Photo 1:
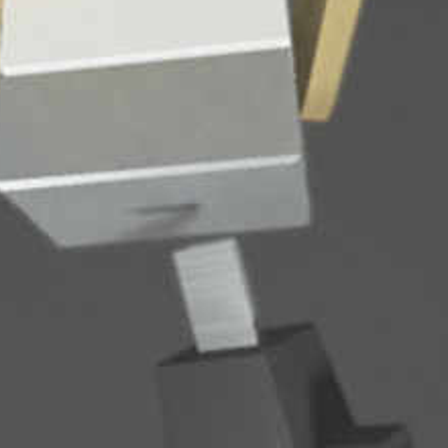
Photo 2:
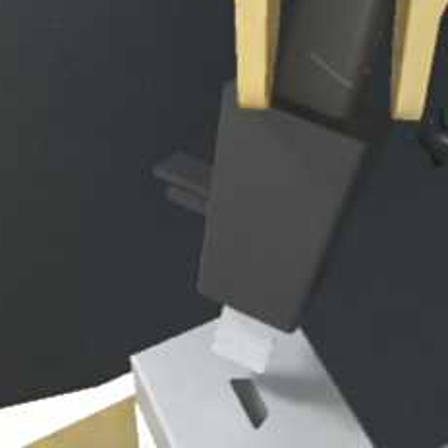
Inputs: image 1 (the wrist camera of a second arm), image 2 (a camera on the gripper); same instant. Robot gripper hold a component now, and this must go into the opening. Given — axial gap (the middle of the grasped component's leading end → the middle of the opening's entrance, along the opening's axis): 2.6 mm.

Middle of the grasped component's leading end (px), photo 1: (207, 244)
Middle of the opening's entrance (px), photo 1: (165, 209)
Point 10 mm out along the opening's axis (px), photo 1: (171, 362)
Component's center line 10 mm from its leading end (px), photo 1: (248, 393)
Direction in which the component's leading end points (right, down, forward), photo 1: [-0.27, -0.95, 0.17]
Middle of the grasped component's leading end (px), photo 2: (240, 358)
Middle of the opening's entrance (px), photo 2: (250, 400)
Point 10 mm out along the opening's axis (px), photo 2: (251, 332)
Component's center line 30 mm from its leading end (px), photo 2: (323, 61)
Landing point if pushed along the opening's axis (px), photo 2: (240, 375)
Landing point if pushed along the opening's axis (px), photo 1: (205, 207)

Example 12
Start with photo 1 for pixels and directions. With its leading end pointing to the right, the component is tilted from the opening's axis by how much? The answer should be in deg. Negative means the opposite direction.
-13

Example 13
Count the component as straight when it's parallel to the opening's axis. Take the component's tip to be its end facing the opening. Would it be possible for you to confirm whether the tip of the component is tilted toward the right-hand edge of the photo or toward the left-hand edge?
It is tilted toward the left-hand edge.

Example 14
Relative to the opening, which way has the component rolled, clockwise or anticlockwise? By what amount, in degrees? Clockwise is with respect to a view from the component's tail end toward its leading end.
Anticlockwise, 37 deg

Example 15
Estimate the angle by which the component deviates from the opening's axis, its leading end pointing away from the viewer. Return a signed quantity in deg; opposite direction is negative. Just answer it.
-19

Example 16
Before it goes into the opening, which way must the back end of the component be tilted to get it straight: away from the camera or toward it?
The back end must be tilted 19° toward the camera.

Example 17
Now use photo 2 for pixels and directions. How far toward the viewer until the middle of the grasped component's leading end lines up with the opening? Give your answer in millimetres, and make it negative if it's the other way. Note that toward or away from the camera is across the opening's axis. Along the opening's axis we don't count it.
+2.6
